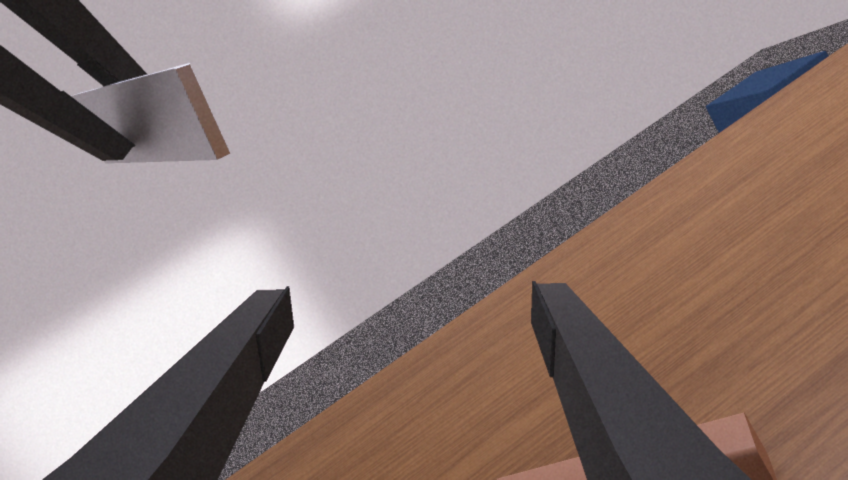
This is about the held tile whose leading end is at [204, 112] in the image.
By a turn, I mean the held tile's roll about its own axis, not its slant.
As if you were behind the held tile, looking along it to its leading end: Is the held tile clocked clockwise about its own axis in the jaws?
no

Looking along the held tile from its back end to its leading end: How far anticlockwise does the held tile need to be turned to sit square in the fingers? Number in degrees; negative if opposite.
-27
